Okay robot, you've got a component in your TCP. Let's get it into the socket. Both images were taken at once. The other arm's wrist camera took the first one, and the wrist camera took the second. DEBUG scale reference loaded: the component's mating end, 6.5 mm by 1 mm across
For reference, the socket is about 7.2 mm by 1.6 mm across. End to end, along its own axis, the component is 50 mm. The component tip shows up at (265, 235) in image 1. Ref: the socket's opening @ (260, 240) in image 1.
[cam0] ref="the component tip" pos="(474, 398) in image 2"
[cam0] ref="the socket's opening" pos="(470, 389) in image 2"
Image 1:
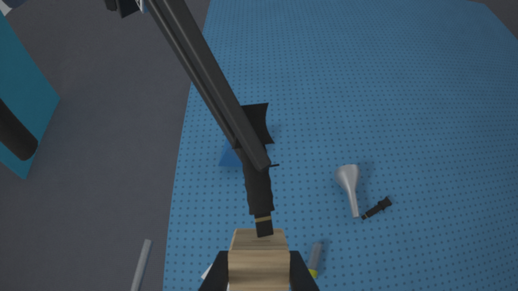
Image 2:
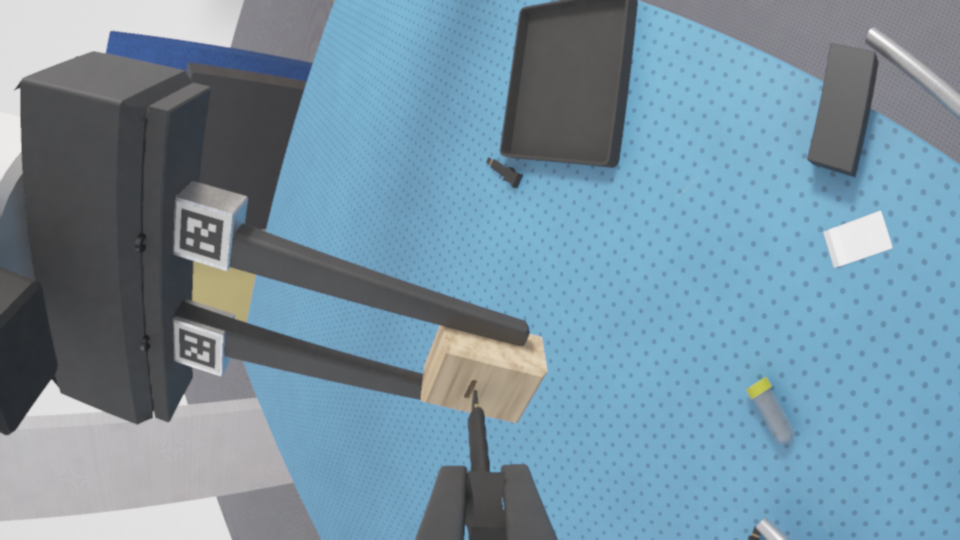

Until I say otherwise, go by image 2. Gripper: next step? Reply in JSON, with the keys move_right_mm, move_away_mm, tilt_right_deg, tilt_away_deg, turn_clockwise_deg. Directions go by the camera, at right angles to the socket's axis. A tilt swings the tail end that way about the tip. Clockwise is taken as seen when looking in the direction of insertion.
{"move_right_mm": -1.0, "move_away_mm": -2.3, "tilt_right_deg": -3, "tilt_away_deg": 8, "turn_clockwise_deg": 12}
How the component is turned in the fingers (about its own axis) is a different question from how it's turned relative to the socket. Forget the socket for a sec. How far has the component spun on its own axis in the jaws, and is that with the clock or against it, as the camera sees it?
7.8 degrees with the clock
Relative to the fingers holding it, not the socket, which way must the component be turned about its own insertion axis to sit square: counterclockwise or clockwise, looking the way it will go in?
Counterclockwise
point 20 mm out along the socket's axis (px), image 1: (260, 189)
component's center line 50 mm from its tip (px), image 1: (247, 106)
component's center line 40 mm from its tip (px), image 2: (484, 512)
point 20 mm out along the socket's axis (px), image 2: (470, 446)
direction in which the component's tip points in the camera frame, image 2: [-0.06, -0.41, 0.91]
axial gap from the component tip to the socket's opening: 1.3 mm
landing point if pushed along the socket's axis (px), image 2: (474, 395)
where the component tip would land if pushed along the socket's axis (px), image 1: (265, 239)
